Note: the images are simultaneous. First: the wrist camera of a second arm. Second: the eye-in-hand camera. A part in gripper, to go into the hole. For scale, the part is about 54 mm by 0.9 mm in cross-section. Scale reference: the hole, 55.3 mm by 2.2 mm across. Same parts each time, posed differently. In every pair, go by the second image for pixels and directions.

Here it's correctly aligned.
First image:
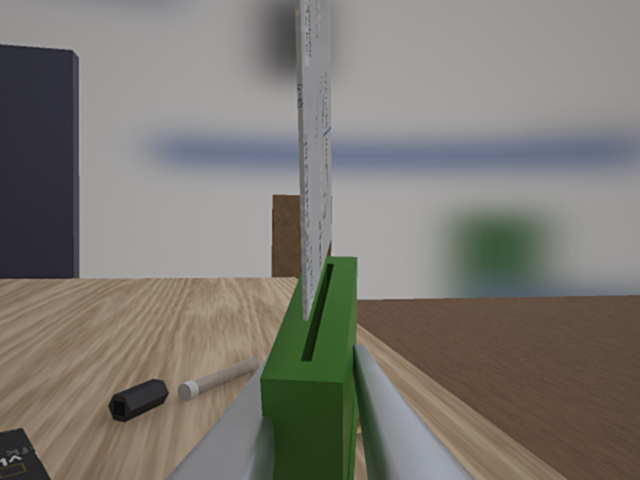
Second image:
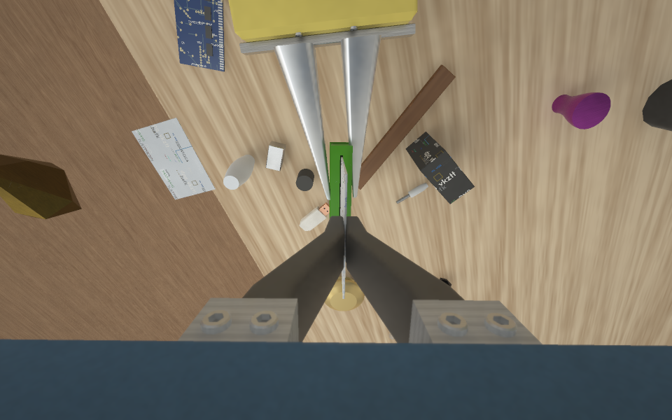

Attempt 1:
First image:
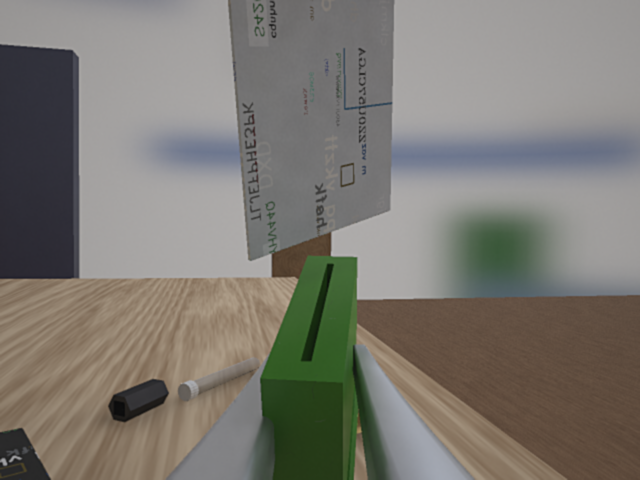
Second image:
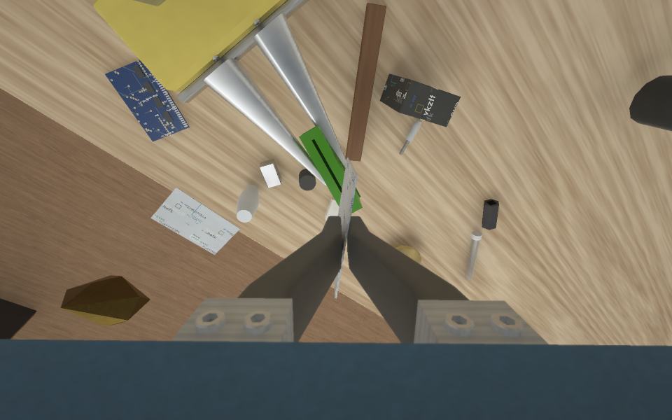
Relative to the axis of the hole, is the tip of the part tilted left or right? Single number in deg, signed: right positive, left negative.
0
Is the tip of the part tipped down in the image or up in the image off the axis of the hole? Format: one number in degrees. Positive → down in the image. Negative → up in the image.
2
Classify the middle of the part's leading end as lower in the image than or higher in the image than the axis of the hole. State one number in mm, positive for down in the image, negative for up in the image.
13.7
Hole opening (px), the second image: [331, 173]
